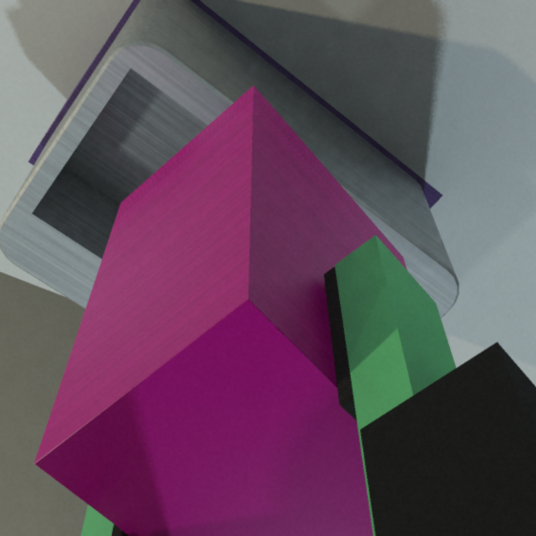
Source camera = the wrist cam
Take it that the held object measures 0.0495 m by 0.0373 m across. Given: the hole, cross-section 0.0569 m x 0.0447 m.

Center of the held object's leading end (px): (264, 230)
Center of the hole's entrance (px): (177, 212)
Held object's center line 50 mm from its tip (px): (265, 357)
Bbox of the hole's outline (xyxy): [31, 67, 324, 333]
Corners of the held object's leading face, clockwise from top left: (120, 202), (253, 84), (403, 257), (274, 351)
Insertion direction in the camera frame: [0.00, -0.56, 0.83]
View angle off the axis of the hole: 24°
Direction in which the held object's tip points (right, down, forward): [0.00, -0.56, 0.83]
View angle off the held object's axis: 25°
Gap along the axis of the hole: 29 mm
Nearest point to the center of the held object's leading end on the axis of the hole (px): (167, 266)
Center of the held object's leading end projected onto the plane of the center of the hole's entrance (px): (264, 179)
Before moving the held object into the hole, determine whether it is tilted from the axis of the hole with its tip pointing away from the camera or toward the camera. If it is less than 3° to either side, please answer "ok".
ok
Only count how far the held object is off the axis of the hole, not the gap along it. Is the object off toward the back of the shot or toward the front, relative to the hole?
Toward the front
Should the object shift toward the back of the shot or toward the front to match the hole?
Toward the back
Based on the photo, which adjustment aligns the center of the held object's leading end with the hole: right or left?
Left
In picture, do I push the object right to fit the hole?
No
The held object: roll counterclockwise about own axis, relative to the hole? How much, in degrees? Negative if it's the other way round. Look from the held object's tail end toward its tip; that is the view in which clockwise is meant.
-11
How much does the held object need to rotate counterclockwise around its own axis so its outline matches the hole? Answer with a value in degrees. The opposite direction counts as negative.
11
